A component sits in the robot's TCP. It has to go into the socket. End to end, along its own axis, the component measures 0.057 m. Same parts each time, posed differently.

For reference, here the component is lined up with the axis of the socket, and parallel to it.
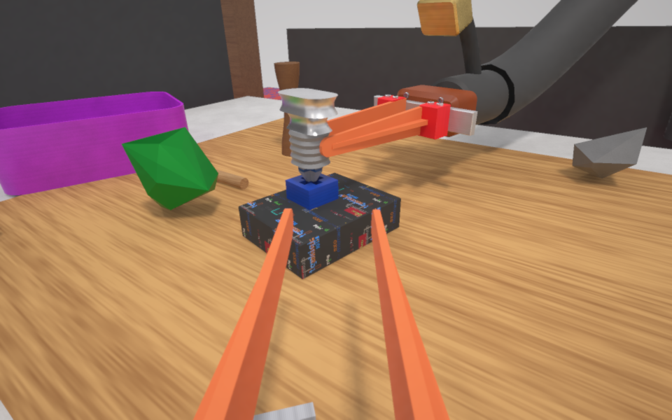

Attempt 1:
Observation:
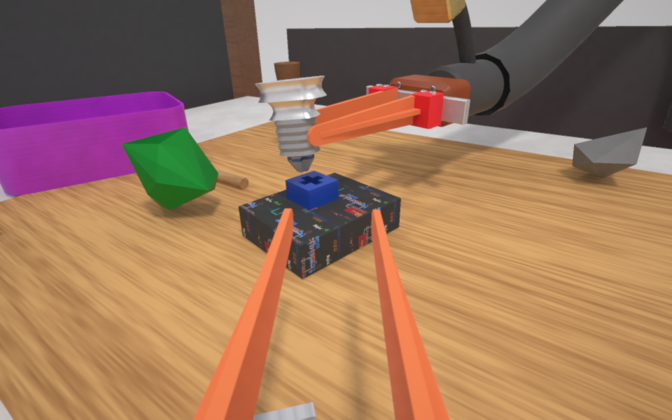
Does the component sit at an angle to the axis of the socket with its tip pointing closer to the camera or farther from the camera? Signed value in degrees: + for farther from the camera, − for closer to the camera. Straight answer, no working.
-5.5
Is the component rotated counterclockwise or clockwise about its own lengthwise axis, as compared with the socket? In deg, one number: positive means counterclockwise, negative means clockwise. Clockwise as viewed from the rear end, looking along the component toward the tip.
31.6
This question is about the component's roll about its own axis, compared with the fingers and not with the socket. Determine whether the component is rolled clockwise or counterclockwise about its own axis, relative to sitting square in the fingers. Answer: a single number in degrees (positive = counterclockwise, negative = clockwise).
31.7
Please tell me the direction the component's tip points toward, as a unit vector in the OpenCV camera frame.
[0.11, 0.92, 0.37]

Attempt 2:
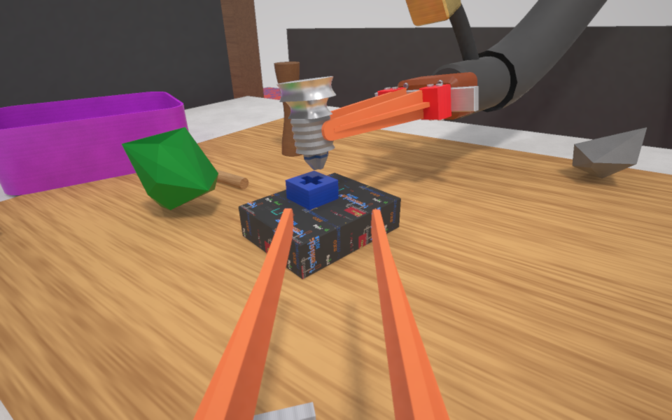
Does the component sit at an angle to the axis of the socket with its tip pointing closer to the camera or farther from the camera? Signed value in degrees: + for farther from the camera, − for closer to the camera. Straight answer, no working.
-6.2
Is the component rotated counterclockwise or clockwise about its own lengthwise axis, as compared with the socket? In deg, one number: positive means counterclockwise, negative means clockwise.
0.0
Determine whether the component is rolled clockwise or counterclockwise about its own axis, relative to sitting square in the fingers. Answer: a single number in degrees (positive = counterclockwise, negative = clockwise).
0.0
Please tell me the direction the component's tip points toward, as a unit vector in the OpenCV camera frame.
[0.14, 0.92, 0.36]

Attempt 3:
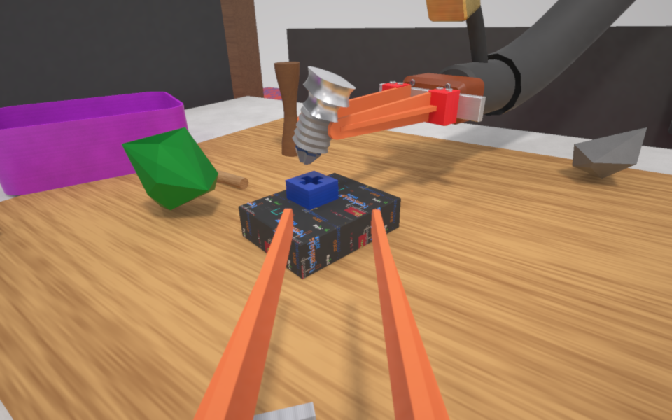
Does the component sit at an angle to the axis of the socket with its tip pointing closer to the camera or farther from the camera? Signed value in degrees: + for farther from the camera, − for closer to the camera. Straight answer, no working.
1.8
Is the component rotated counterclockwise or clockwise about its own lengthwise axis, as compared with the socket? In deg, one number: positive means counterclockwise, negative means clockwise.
-23.4
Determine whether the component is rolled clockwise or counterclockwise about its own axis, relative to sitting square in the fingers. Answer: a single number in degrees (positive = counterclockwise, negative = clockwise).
-21.7
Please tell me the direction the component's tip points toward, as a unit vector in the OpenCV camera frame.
[-0.32, 0.84, 0.43]

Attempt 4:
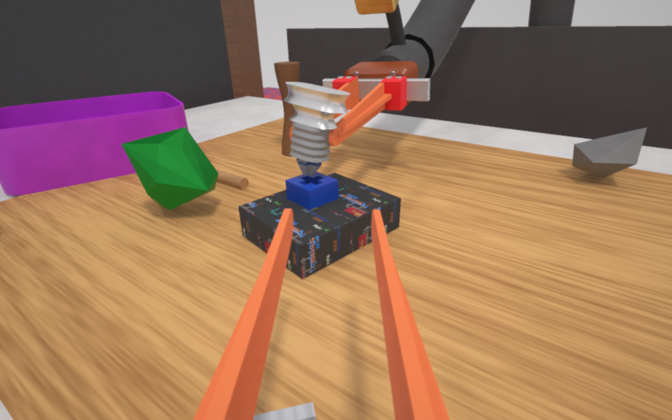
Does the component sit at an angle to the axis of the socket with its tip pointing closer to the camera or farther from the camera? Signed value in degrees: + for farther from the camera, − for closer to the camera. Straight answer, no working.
-1.8
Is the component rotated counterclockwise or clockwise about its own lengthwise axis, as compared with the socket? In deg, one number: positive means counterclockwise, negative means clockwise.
17.5
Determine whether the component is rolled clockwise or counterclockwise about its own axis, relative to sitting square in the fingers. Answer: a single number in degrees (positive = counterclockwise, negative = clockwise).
-4.2
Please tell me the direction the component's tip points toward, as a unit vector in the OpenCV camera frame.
[-0.14, 0.90, 0.41]

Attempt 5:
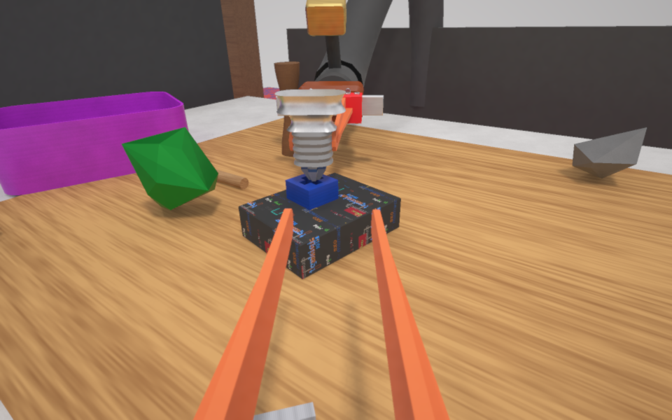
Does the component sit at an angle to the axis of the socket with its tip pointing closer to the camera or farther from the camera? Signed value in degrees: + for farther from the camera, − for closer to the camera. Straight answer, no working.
0.0
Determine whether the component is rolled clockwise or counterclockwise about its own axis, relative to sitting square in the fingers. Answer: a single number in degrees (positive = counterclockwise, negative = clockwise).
0.1
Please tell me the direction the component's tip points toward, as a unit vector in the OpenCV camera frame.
[0.02, 0.89, 0.45]

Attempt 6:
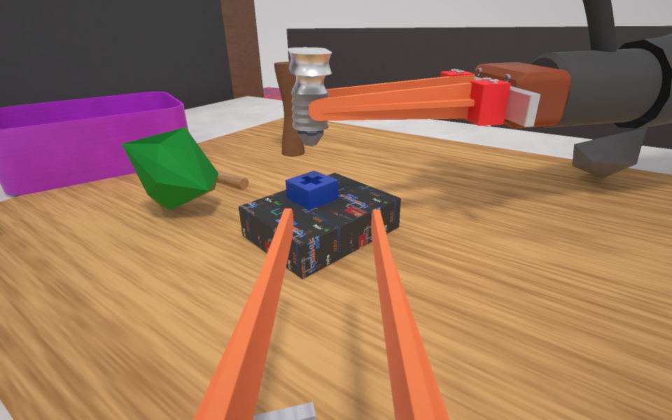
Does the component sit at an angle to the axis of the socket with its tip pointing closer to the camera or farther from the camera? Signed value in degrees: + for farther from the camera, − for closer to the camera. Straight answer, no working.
1.0
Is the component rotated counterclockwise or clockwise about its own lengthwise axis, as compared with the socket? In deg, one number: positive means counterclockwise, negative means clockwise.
-32.6
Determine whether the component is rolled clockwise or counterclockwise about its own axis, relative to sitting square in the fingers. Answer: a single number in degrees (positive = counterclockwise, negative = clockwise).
0.0
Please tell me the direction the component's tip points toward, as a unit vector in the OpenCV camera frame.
[-0.01, 0.88, 0.47]

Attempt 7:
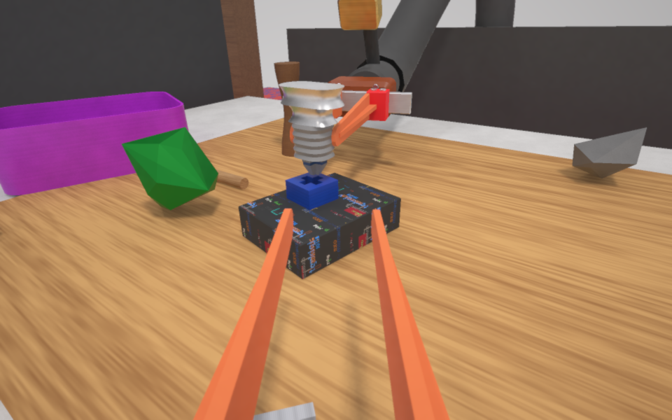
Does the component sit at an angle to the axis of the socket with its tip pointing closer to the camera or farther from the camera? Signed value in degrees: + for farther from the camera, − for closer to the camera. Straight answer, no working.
0.0
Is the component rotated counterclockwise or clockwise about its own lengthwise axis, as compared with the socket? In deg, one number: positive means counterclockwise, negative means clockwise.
12.4
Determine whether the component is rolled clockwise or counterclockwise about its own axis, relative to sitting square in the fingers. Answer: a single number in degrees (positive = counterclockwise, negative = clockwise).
-18.9
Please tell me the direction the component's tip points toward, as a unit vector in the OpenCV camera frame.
[0.02, 0.89, 0.45]
